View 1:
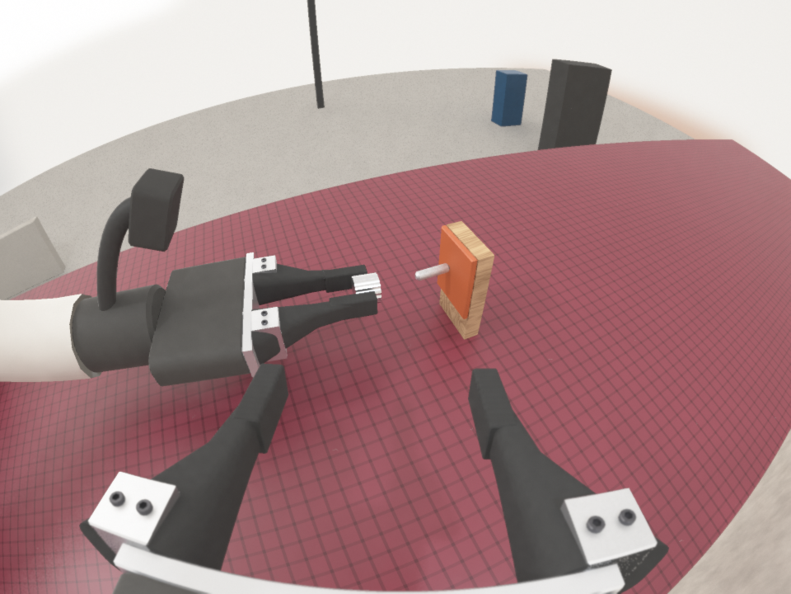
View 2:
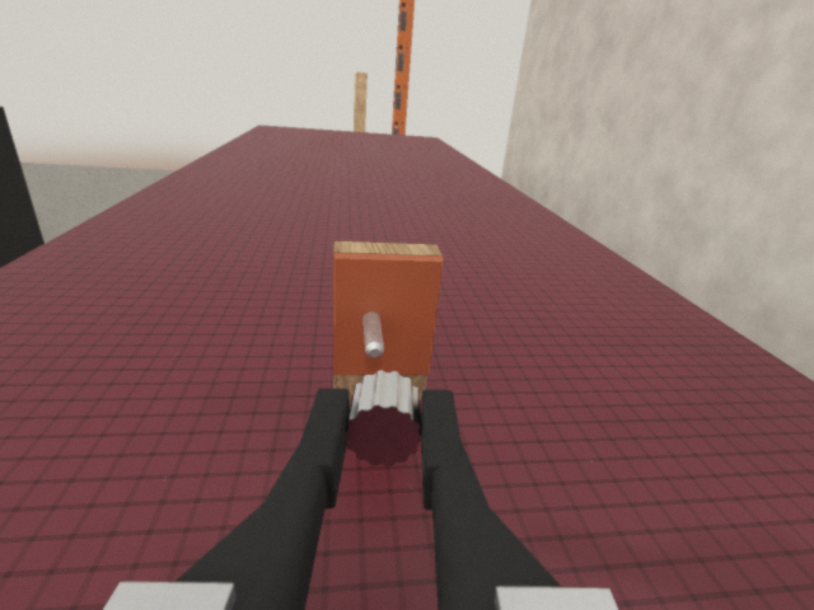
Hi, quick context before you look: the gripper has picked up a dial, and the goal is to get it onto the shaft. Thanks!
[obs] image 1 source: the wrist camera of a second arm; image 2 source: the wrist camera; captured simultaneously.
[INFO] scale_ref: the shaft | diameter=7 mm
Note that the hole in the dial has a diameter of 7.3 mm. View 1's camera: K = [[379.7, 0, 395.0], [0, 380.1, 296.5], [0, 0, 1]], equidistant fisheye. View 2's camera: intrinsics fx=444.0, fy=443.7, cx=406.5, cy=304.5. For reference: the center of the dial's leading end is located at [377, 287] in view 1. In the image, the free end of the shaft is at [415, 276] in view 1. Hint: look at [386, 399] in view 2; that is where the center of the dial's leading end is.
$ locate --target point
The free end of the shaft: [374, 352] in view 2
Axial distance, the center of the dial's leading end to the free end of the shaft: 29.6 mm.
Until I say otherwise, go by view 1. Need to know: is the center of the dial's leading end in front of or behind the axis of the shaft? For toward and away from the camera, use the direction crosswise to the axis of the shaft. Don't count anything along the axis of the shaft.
in front
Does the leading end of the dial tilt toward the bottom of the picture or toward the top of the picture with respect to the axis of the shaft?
down
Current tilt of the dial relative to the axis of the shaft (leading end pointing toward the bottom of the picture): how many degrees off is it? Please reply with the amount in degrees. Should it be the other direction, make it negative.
8
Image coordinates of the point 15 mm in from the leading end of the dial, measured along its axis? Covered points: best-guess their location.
[356, 291]
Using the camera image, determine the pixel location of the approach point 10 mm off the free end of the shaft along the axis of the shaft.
[403, 280]
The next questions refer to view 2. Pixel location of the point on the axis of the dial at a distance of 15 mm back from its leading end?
[383, 432]
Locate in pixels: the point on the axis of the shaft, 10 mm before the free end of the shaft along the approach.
[376, 368]
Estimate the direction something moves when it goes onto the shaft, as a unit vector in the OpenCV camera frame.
[-0.12, -0.45, 0.88]
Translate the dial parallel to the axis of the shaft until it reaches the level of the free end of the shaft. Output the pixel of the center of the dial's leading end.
[379, 347]
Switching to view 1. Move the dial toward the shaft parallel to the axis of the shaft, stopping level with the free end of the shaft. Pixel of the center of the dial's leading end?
[416, 276]
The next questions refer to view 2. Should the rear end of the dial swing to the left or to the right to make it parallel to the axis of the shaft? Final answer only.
right
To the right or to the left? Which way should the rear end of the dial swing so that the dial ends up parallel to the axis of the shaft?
right
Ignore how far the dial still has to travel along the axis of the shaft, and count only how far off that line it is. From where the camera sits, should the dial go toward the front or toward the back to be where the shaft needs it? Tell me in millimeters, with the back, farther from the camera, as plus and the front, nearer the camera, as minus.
+1.9 mm
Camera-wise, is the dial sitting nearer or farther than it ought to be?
nearer
